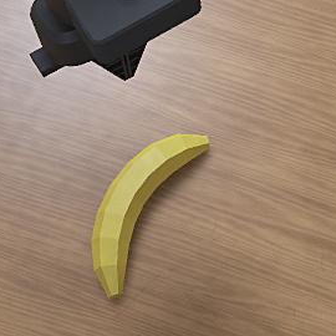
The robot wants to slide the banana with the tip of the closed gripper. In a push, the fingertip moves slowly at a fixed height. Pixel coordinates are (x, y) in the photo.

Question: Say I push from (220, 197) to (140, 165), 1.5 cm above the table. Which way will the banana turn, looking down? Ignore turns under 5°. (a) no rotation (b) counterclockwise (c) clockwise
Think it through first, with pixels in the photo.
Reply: In the photo, it goes mostly left.
The center of mass is at (135, 199).
The push's line passes above the center of mass.
Pushing left, above the center of mass, turns it counterclockwise.
Answer: b
